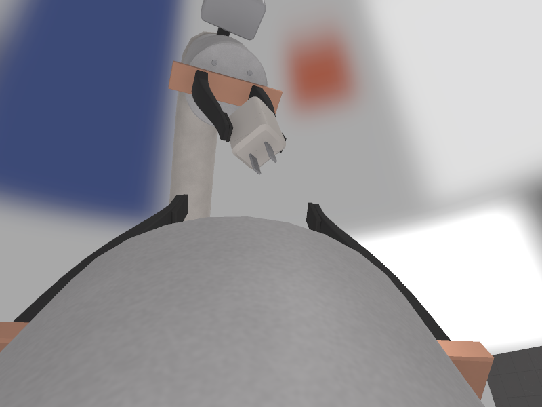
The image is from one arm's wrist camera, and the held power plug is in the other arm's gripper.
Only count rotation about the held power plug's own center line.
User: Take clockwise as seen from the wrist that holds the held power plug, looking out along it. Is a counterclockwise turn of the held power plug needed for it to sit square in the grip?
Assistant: No
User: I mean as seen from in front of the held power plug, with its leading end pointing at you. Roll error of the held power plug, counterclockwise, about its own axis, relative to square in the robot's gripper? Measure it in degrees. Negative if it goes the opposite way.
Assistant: -31
